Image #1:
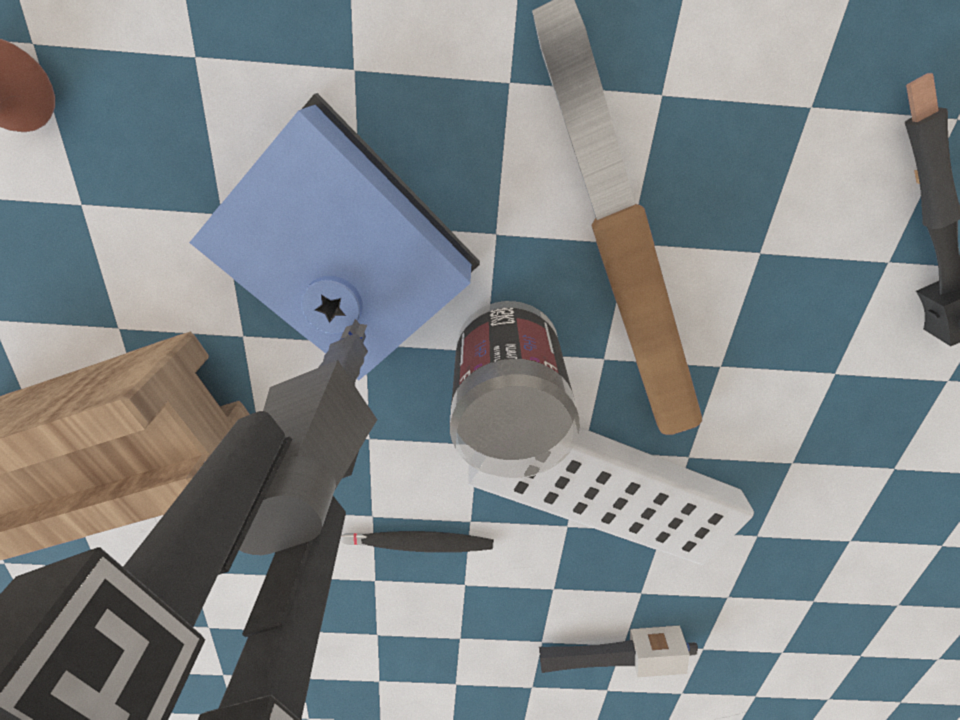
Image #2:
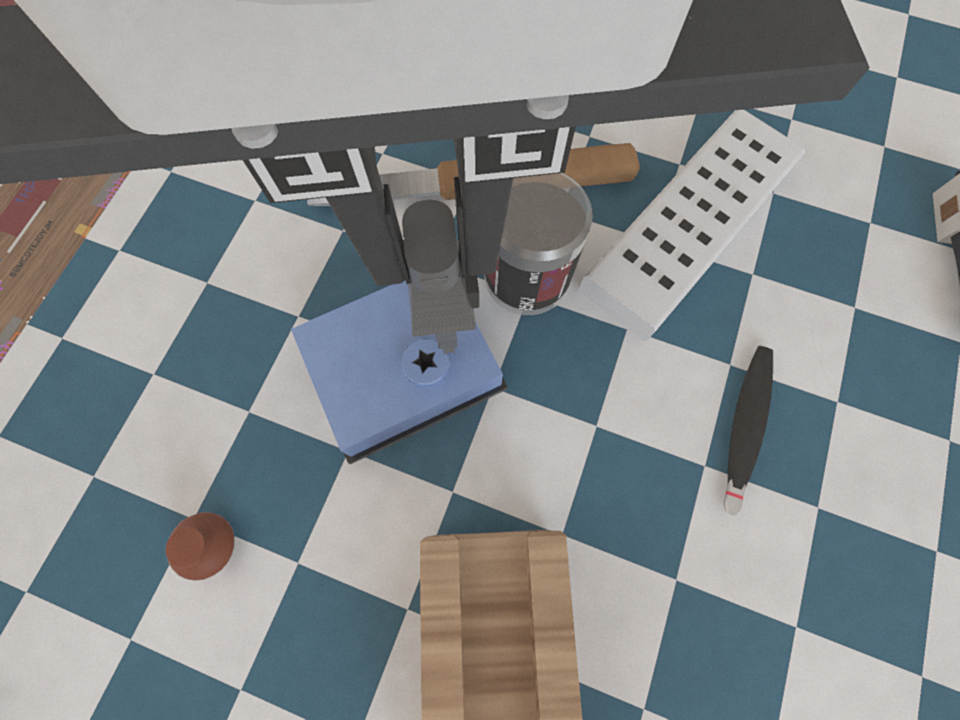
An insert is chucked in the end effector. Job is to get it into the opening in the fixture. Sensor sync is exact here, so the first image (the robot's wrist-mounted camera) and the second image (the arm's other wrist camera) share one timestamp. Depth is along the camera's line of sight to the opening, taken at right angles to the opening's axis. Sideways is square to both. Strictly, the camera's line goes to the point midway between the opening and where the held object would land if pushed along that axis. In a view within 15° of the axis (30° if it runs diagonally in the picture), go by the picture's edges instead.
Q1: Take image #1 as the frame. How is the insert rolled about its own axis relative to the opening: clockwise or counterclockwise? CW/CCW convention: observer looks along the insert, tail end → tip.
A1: clockwise
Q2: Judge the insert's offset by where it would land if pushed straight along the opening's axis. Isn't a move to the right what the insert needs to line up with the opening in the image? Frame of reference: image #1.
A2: No
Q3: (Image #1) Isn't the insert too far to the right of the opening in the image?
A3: Yes
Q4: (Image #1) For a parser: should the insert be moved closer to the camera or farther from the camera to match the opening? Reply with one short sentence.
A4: It should be moved closer to the camera.
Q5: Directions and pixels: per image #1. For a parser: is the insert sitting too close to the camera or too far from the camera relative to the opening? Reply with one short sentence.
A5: It is too far from the camera.
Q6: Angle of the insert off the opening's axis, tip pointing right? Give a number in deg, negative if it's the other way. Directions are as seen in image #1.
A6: 0
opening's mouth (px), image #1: (330, 308)
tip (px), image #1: (357, 328)
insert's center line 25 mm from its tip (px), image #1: (336, 376)
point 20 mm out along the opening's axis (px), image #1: (310, 343)
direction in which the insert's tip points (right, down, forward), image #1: [0.00, -0.50, 0.86]
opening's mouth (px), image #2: (425, 360)
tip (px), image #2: (448, 347)
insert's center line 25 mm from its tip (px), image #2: (444, 319)
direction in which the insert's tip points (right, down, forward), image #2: [0.00, 0.30, 0.95]
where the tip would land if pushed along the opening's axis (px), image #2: (448, 347)
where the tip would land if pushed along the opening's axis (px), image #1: (357, 328)
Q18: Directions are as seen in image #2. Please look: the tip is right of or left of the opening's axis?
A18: right
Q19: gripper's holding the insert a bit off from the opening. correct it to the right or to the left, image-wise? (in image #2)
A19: to the left
